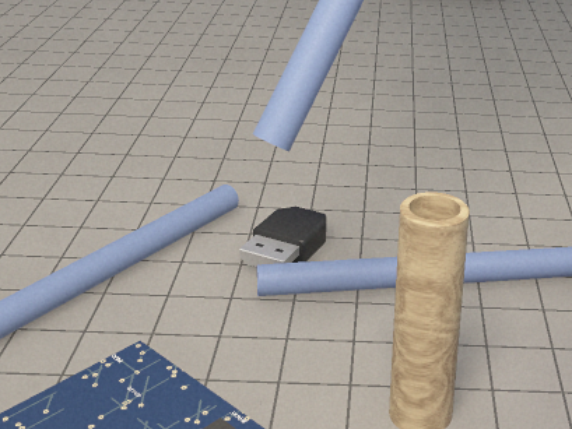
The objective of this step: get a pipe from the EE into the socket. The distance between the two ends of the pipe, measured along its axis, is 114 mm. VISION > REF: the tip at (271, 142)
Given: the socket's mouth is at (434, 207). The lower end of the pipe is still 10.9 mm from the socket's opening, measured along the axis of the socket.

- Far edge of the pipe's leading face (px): (269, 141)
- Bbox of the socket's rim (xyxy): [408, 195, 460, 220]
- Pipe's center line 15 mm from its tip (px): (303, 76)
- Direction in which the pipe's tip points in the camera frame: [-0.43, 0.90, -0.09]
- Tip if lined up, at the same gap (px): (438, 159)
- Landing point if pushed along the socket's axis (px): (271, 190)
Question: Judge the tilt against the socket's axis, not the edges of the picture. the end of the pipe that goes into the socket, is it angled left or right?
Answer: left
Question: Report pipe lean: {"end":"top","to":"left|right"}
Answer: {"end":"top","to":"right"}
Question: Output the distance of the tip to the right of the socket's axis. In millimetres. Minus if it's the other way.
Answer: -34
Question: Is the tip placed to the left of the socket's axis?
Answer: Yes
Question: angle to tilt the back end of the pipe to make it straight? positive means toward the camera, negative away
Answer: +25°
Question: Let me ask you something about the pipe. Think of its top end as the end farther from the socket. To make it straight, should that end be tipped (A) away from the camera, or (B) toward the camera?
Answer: B
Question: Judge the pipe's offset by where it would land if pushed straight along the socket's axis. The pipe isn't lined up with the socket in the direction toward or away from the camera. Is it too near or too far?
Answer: Too far
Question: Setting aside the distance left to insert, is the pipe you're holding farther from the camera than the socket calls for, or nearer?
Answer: Farther
